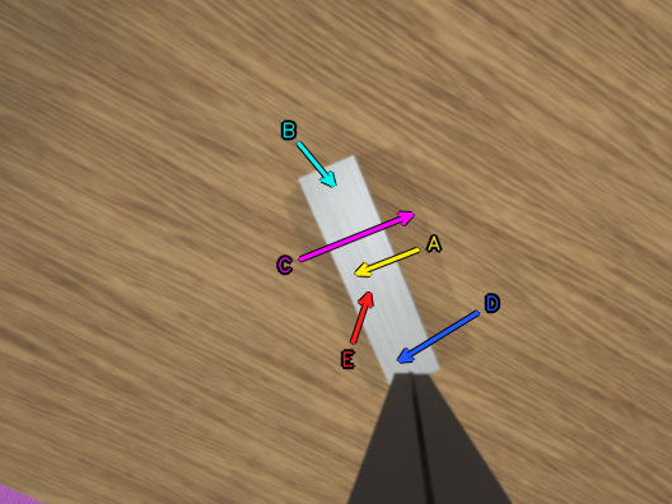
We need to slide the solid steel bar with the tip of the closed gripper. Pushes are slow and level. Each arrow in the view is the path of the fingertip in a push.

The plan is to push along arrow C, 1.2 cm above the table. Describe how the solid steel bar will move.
It slides, and turns clockwise by about 45° (seen from above).
